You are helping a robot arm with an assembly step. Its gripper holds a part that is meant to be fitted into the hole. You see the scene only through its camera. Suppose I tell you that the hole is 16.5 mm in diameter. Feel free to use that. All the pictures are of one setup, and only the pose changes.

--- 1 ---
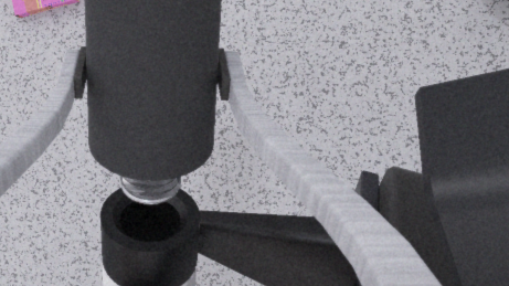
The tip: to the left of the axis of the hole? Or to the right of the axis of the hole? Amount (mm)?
0.0 mm

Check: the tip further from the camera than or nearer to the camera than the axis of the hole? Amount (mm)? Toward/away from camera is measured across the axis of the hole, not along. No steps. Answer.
0.0 mm

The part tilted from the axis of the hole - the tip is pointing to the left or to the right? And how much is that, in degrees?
0°
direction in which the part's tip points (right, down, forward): [-0.01, 0.87, 0.50]

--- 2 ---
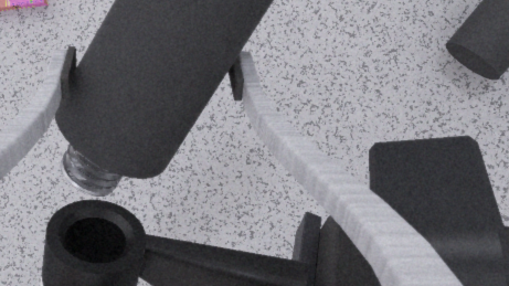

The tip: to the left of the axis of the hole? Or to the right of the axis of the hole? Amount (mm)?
left, 4.7 mm

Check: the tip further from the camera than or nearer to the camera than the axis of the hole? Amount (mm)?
further, 1.5 mm

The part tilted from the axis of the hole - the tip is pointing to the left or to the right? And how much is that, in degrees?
left, 19°
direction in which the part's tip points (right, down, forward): [-0.47, 0.79, 0.40]

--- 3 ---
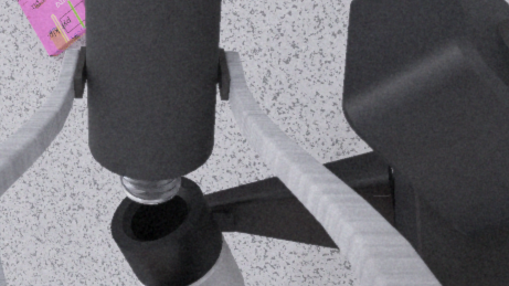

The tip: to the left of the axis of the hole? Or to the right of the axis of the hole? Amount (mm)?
right, 2.0 mm

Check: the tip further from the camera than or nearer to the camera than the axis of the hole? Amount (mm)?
nearer, 0.9 mm

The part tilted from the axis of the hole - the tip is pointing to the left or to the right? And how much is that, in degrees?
left, 22°
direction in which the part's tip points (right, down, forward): [-0.01, 0.87, 0.50]

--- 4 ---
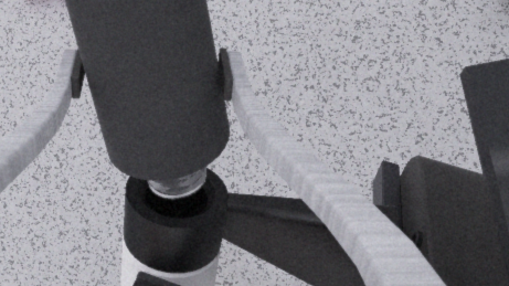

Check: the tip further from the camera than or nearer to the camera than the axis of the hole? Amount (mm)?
further, 2.5 mm

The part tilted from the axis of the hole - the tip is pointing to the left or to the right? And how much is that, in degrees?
right, 14°
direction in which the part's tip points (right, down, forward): [0.19, 0.82, 0.53]

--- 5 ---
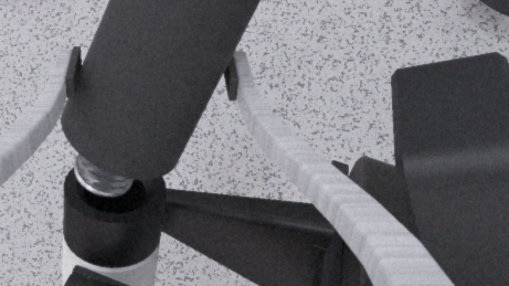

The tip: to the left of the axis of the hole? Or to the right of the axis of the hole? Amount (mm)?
left, 3.7 mm

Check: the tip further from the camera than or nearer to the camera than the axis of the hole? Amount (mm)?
further, 0.2 mm

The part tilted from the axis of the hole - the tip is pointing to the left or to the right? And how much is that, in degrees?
left, 17°
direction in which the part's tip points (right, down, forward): [-0.37, 0.80, 0.48]

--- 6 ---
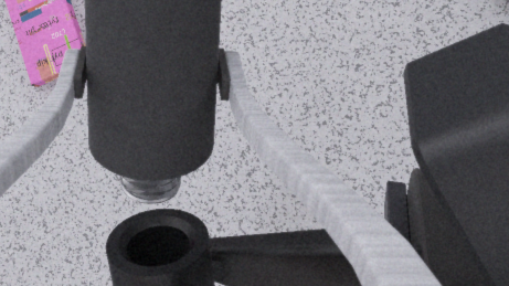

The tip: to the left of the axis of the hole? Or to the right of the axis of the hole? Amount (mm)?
right, 0.6 mm

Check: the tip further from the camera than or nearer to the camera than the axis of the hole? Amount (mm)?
further, 6.2 mm

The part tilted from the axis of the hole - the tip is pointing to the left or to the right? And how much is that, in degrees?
left, 8°
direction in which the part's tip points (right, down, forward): [-0.01, 0.87, 0.50]

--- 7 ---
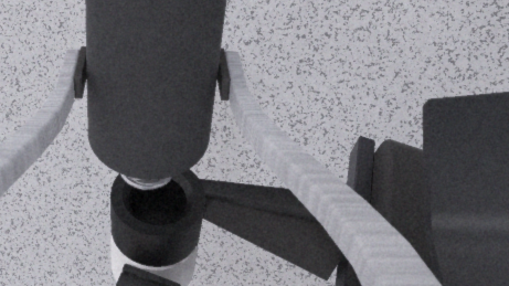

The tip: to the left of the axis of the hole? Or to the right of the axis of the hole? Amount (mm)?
left, 3.5 mm

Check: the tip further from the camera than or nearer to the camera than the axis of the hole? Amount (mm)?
further, 0.4 mm

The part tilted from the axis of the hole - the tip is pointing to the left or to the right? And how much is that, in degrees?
0°
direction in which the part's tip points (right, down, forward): [-0.03, 0.75, 0.66]
